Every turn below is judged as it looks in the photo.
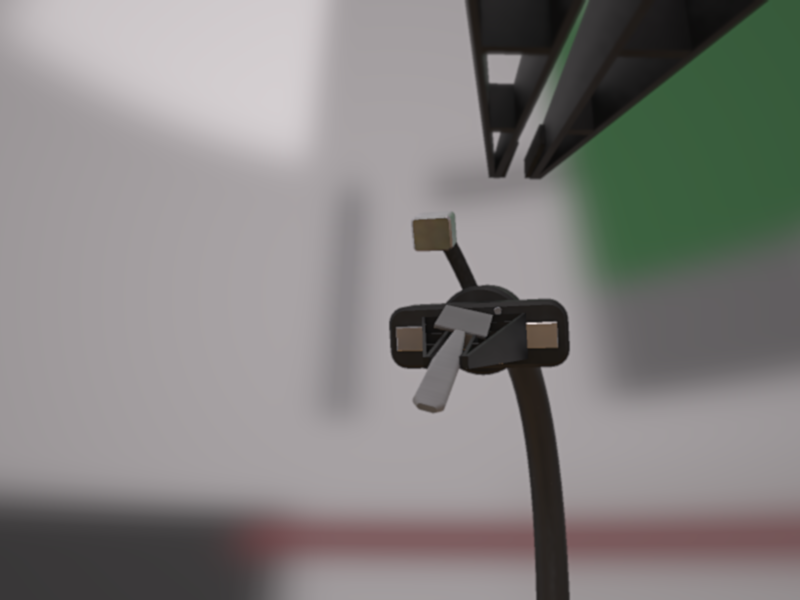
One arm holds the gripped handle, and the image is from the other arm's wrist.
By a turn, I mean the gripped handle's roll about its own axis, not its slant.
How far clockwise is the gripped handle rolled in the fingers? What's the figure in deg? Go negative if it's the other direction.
16
